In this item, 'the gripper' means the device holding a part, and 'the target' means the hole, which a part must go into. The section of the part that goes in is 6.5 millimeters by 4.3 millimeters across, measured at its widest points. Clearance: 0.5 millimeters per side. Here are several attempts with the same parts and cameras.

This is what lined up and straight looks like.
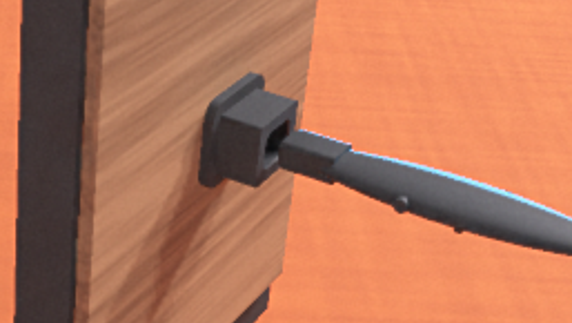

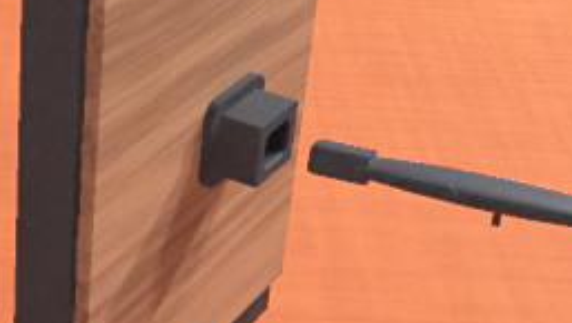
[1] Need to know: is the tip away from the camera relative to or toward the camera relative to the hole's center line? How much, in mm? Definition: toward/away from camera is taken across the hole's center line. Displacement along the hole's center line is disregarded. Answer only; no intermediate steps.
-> 0 mm
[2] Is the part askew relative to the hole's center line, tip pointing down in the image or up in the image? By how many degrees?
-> Down, 6°
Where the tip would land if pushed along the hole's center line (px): [277, 143]

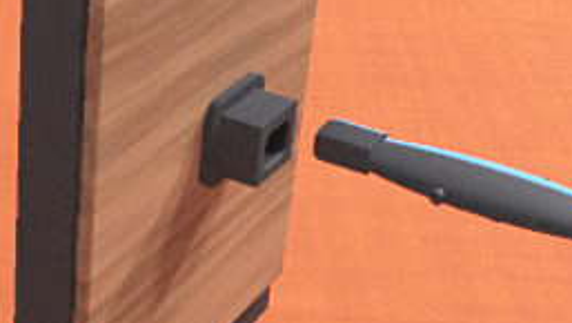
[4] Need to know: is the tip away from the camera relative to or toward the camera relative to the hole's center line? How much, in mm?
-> Away, 2 mm
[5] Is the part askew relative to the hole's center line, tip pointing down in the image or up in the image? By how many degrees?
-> 0°
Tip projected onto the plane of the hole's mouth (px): [287, 126]

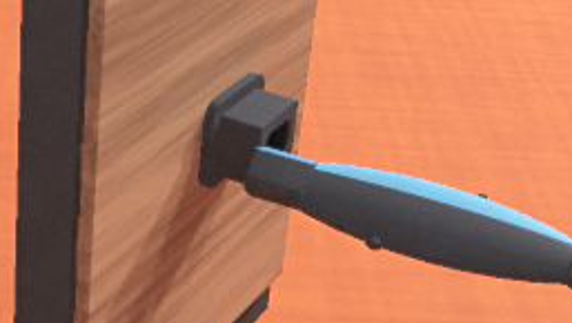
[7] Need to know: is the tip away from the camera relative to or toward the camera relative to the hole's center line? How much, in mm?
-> Toward, 8 mm
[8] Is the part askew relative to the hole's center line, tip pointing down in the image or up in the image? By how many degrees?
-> Down, 2°
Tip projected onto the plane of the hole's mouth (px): [248, 168]

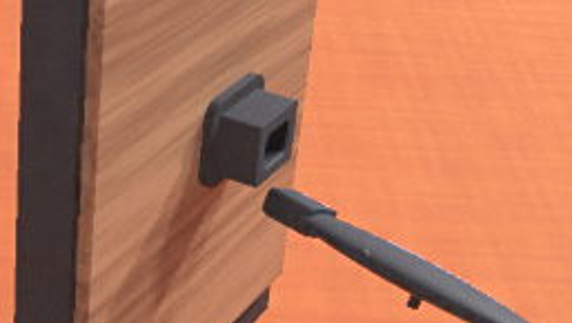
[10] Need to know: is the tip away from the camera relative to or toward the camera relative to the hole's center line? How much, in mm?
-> Away, 4 mm
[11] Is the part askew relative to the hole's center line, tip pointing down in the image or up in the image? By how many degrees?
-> Up, 8°
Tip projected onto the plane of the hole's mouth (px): [270, 197]

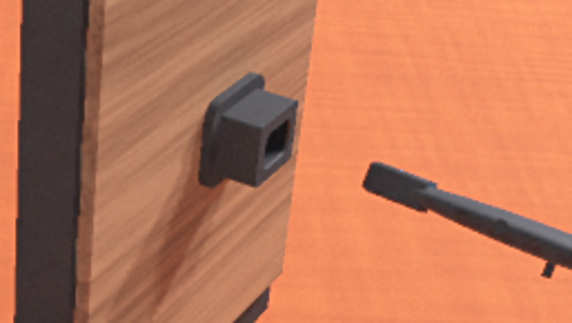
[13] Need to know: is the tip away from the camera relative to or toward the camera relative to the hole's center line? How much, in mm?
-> Toward, 3 mm
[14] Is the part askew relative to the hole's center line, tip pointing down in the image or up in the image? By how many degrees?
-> Up, 3°
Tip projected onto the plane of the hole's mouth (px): [268, 142]

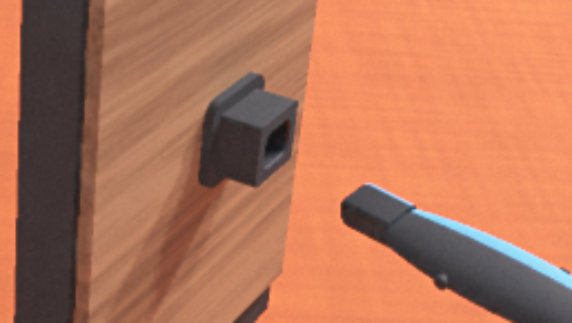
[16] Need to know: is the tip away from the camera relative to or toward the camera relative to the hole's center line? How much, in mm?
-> Away, 3 mm
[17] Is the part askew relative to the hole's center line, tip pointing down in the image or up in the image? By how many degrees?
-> Up, 8°
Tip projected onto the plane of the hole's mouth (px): [273, 175]
